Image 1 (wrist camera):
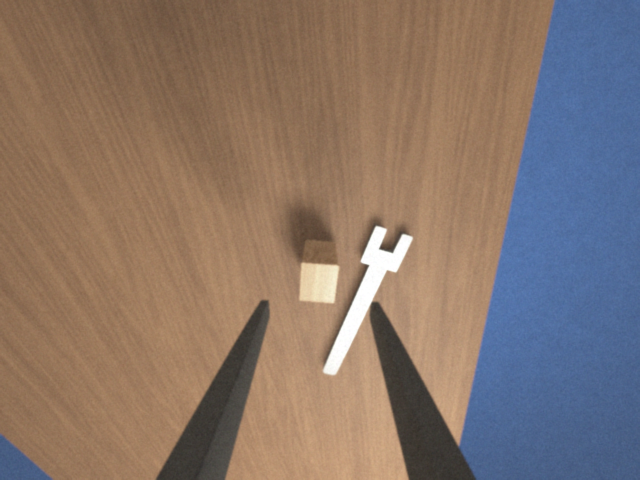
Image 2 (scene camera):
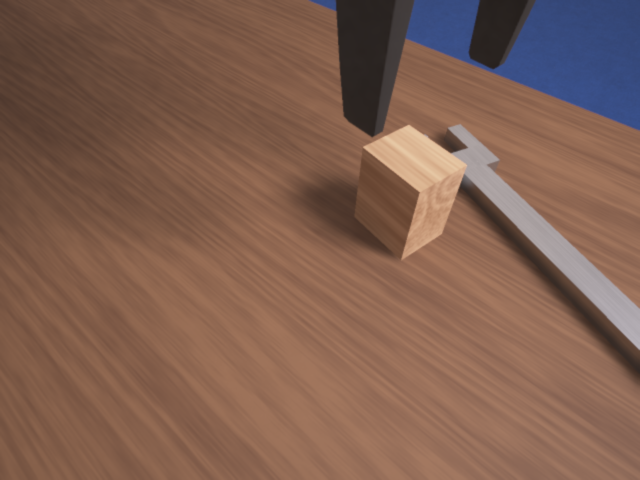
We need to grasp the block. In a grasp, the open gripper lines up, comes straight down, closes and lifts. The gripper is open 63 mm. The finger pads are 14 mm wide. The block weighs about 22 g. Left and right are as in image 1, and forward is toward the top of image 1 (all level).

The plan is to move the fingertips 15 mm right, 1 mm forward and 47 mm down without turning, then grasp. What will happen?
It's held firmly, and lifts cleanly.

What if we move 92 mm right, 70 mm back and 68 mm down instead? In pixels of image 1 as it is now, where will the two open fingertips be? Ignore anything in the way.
[379, 318] and [441, 319]

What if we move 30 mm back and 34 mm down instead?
[281, 308] and [358, 310]
